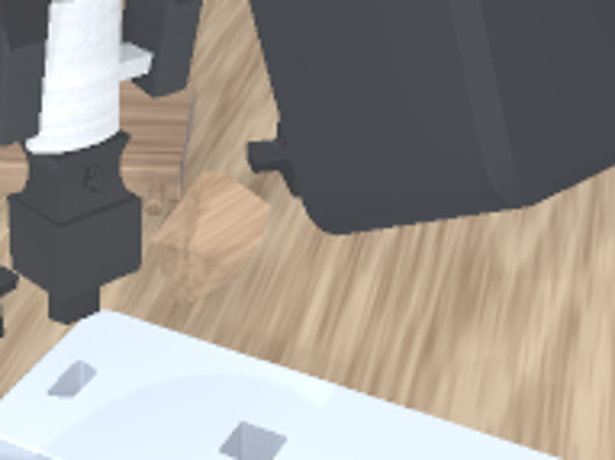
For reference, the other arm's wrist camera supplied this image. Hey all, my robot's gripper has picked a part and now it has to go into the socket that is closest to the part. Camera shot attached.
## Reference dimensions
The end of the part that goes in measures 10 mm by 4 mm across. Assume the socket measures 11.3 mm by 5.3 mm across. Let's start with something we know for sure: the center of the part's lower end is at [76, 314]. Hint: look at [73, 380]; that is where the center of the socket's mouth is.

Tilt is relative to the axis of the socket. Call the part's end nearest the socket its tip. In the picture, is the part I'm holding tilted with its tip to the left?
Yes

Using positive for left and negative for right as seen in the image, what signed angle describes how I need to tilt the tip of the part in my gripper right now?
-3°

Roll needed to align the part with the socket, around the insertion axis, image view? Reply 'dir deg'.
ccw 19

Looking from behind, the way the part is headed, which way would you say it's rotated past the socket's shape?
Clockwise.

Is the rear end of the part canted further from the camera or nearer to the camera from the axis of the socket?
further

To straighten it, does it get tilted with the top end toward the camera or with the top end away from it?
Top toward

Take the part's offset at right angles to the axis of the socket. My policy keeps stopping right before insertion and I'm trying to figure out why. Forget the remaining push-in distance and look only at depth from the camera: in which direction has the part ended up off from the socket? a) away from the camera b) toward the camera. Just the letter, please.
a

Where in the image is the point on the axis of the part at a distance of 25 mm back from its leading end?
[74, 183]

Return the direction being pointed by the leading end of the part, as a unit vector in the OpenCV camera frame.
[-0.03, 0.75, 0.66]

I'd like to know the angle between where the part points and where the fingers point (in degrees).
11

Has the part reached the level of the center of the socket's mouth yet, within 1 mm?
no

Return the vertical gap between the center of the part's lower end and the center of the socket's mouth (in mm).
11.8

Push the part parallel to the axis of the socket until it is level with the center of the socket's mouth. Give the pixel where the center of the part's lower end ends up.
[81, 366]
